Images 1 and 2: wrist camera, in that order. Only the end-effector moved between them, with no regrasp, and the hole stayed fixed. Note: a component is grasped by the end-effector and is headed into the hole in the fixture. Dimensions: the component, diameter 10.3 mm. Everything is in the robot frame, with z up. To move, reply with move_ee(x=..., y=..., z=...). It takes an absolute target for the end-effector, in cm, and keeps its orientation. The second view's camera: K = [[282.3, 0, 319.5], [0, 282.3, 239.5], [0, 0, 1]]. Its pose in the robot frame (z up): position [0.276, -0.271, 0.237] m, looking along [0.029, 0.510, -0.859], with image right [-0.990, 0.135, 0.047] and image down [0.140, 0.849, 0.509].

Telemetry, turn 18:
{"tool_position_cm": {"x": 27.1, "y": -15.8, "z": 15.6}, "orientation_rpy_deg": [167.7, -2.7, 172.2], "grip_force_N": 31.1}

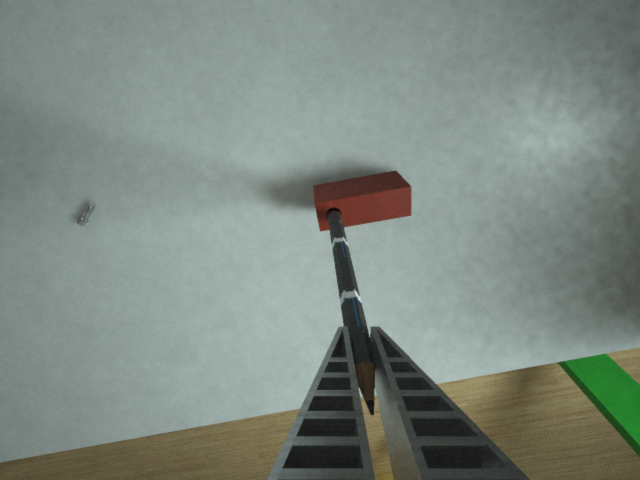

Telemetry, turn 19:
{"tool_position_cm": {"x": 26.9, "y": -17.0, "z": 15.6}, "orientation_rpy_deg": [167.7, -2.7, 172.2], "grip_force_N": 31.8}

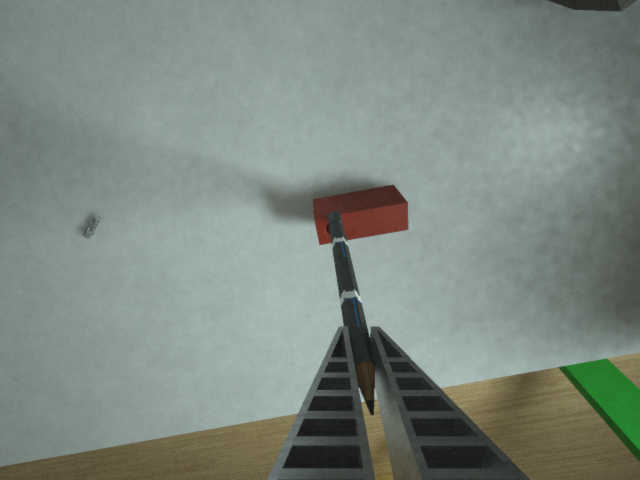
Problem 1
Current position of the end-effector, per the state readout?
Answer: {"x": 26.9, "y": -17.0, "z": 15.6}
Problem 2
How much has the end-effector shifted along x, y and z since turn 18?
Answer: {"x": -0.2, "y": -1.2, "z": 0.0}
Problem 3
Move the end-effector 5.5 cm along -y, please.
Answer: move_ee(x=26.9, y=-22.5, z=15.6)
